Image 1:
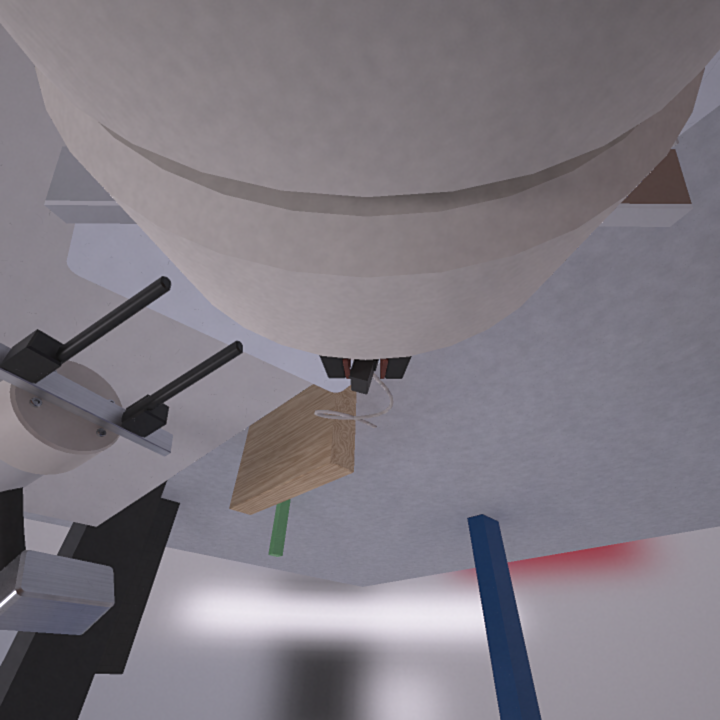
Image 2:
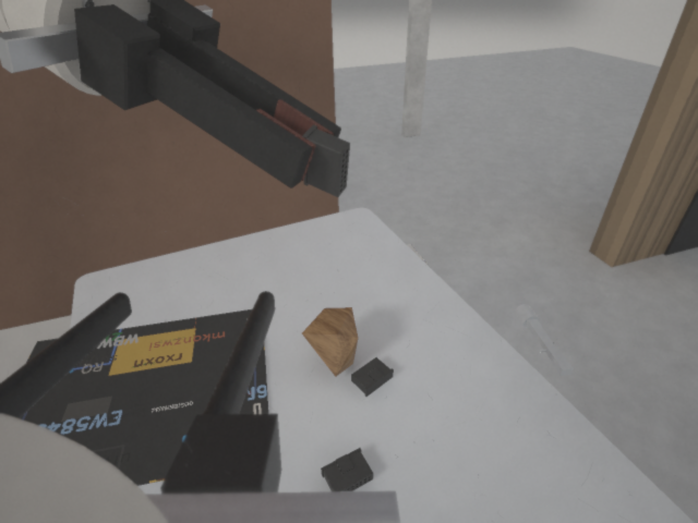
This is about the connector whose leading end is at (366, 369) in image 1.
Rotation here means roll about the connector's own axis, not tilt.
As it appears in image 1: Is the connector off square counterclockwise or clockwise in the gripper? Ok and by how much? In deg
15° clockwise
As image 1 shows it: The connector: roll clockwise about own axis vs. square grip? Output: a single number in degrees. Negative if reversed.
15
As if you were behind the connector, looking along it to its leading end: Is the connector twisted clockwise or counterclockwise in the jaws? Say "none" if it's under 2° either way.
Clockwise
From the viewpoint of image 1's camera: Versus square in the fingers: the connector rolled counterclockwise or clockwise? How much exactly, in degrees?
15° clockwise
